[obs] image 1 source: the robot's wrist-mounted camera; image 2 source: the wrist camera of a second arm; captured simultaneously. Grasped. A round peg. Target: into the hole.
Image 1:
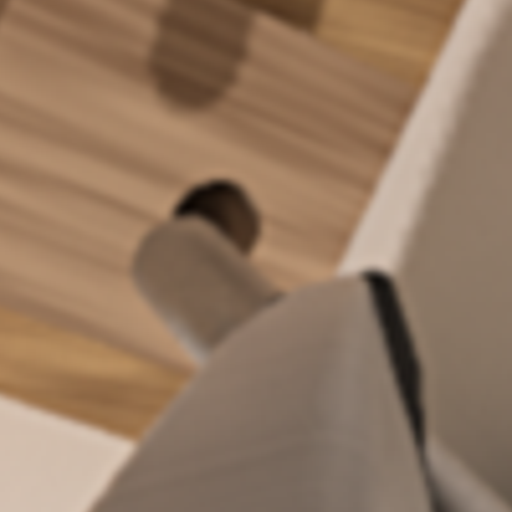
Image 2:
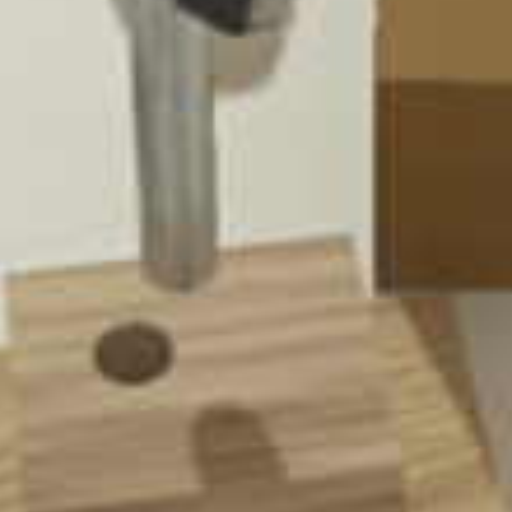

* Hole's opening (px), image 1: (215, 227)
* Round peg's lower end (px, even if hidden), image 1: (176, 260)
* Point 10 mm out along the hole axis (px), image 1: (256, 261)
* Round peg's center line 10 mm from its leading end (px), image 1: (216, 303)
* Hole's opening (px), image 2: (133, 353)
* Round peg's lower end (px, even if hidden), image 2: (180, 272)
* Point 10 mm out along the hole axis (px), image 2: (129, 281)
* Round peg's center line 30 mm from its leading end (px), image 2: (169, 36)
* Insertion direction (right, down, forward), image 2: [0.00, 0.85, 0.53]
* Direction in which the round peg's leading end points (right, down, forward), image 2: [0.01, 0.86, 0.51]
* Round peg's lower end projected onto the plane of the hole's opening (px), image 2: (182, 327)
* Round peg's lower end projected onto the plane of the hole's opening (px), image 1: (147, 233)
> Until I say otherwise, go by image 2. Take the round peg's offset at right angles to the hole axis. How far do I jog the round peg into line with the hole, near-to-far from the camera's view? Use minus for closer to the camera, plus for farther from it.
-3.0 mm
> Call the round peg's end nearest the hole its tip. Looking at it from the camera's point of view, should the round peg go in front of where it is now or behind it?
front
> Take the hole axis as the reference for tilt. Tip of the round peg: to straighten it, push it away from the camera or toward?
Away
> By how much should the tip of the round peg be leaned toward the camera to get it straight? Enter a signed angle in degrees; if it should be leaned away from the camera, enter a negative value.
-2°
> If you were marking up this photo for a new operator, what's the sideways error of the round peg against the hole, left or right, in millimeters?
Right, 5.0 mm
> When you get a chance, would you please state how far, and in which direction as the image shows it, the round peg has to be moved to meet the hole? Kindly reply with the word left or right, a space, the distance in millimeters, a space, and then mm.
left 5.0 mm
